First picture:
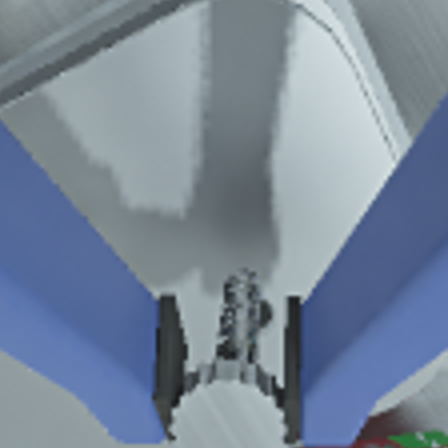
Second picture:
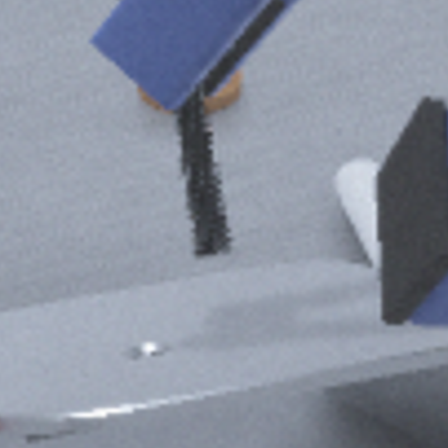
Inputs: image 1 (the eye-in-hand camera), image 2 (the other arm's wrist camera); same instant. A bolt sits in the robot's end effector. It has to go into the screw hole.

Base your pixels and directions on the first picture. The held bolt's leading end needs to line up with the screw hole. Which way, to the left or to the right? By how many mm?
Right, 2.2 mm
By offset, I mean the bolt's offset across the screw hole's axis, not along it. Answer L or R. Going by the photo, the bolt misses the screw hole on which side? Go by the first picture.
L
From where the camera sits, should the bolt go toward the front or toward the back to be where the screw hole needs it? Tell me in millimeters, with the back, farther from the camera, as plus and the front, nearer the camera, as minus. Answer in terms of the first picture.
+11.2 mm
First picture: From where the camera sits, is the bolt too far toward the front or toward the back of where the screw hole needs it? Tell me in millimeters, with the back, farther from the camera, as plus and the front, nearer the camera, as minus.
-11.2 mm
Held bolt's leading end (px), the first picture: x=243, y=286
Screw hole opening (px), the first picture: x=253, y=316
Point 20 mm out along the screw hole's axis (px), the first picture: x=249, y=371
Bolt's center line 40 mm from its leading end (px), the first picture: x=229, y=423
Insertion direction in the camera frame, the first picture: [0.00, -0.53, 0.85]
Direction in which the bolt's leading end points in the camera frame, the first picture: [0.00, -0.54, 0.84]
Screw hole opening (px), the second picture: x=147, y=350
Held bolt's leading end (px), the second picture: x=213, y=254
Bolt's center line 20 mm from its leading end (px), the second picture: x=190, y=115
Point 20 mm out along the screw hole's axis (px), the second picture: x=126, y=215
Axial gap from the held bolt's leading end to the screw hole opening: 12.8 mm
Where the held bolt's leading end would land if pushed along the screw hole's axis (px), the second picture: x=226, y=341
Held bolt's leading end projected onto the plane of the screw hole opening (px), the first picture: x=247, y=255
